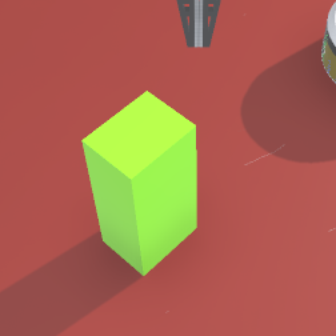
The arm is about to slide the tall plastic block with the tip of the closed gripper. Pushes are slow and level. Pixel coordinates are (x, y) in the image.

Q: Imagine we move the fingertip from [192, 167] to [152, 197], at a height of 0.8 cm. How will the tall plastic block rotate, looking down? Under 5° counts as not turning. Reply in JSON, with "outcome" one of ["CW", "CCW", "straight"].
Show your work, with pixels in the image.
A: In the image, it goes mostly left.
The center of mass is at [145, 188]. Projected to the push's height, it's at [149, 226].
The push's line passes above the center of mass.
Pushing left, above the center of mass, turns it counterclockwise.
Answer: {"outcome": "CCW"}
